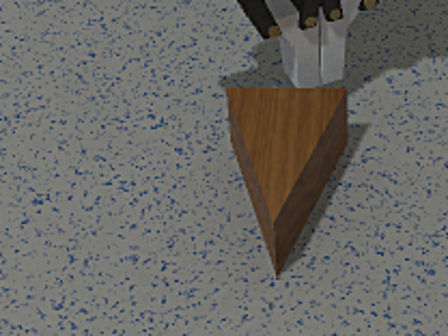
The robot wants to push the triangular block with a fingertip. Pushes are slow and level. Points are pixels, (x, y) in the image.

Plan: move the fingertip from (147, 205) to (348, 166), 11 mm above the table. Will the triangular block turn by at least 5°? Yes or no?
Yes
